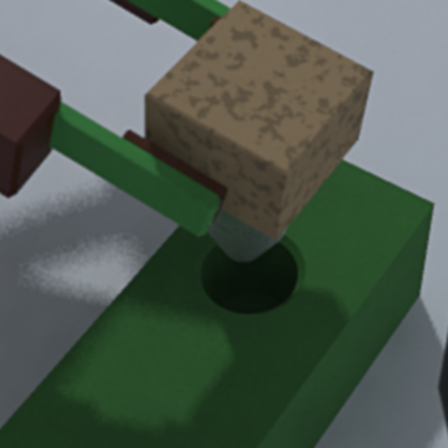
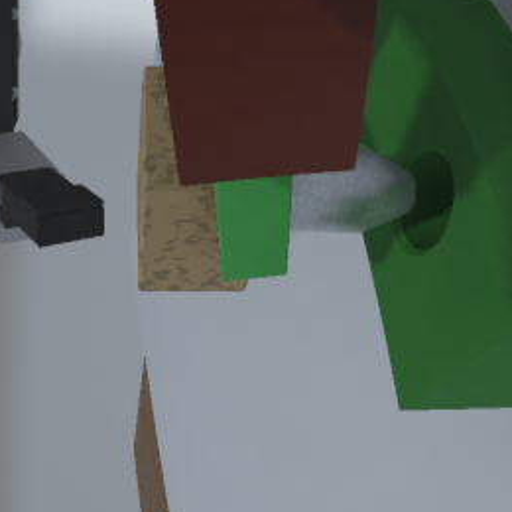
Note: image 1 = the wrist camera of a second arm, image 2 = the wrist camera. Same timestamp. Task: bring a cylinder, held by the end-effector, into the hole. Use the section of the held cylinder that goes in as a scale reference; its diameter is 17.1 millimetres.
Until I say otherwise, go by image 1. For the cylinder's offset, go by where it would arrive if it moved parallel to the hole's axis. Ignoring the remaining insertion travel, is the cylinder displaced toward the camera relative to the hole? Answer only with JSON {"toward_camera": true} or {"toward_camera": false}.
{"toward_camera": false}

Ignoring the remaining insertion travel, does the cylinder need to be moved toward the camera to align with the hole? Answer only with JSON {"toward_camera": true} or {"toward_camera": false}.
{"toward_camera": true}

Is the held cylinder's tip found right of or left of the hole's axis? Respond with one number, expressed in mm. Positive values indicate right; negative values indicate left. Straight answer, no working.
-1

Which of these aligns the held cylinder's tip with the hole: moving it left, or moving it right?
right

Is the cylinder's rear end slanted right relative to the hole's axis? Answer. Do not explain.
yes

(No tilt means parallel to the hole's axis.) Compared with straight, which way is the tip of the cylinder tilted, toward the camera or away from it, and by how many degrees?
Away from the camera, 3.1°
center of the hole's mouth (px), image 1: [249, 269]
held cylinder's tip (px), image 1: [242, 245]
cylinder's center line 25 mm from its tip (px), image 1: [251, 172]
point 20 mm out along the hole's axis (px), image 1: [247, 209]
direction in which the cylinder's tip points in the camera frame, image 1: [-0.09, 0.58, 0.81]
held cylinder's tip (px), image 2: [406, 193]
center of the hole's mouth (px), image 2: [419, 198]
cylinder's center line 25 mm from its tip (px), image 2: [283, 184]
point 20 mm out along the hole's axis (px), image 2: [332, 184]
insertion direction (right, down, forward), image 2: [0.97, 0.04, 0.25]
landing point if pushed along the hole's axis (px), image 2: [427, 196]
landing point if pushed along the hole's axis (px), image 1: [243, 259]

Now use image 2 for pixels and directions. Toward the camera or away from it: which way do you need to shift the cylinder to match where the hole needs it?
Away

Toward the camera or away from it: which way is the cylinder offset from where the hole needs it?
Toward
